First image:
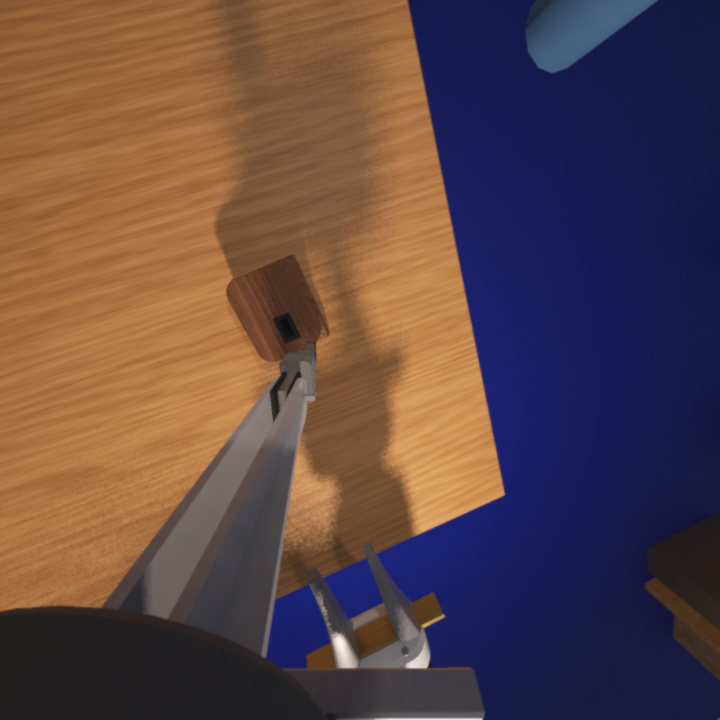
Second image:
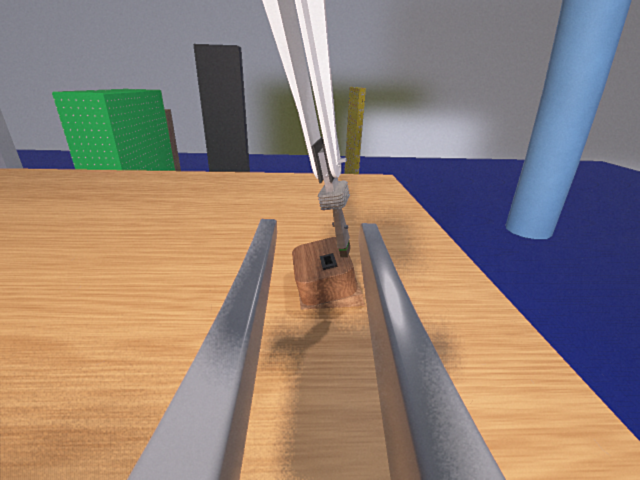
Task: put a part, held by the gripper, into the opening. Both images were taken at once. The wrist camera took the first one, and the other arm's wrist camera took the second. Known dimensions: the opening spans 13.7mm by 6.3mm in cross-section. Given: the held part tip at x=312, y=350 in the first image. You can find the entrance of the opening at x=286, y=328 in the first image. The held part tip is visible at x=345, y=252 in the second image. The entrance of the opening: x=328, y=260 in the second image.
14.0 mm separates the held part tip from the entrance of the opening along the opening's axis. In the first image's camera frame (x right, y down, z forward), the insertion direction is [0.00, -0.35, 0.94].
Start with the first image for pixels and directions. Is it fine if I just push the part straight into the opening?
No. Twist the part 22.0 deg counterclockwise, as seen from its rear end. Shift the part 20.0 mm left and 12.7 mm toward the top of the picture. Then push it straight in.

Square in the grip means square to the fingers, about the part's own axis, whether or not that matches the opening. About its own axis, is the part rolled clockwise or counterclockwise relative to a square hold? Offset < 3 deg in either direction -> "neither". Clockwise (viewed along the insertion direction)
neither
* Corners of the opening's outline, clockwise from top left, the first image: x=278, y=321, x=286, y=318, x=294, y=335, x=287, y=338
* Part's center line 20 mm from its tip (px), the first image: x=307, y=360
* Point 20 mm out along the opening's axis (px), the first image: x=279, y=335
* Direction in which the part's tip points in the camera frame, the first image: [0.00, -0.35, 0.94]
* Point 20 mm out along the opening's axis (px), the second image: x=323, y=239
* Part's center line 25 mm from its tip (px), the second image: x=340, y=223
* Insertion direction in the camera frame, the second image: [0.21, 0.86, 0.46]
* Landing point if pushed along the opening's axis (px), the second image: x=348, y=268
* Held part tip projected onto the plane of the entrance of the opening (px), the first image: x=315, y=344
